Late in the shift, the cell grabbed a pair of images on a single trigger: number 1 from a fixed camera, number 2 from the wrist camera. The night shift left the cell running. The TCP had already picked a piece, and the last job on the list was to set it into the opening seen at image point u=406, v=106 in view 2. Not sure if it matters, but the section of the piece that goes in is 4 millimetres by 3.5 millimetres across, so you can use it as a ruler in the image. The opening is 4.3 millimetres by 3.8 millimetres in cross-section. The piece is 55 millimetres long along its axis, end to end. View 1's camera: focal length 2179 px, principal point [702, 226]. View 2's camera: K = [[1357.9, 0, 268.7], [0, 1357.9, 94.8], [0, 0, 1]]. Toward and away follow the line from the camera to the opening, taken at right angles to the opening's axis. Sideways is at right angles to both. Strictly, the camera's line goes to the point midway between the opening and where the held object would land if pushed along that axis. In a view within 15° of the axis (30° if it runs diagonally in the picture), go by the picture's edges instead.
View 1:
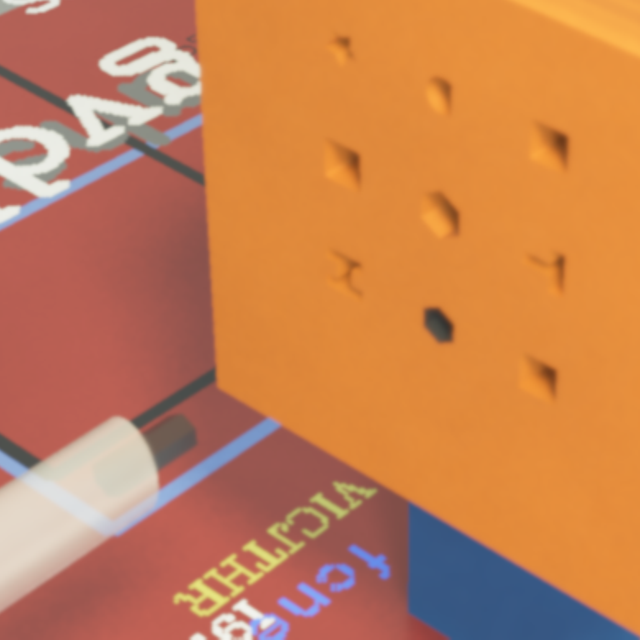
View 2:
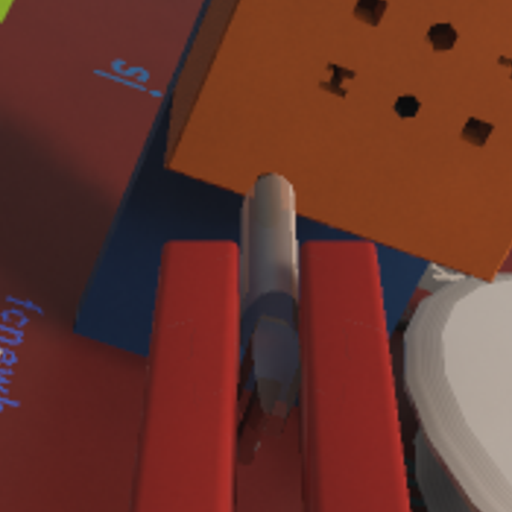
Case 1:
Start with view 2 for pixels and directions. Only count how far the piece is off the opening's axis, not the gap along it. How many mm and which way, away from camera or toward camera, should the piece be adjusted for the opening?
2 mm toward the camera.

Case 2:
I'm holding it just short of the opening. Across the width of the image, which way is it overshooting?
To the left.
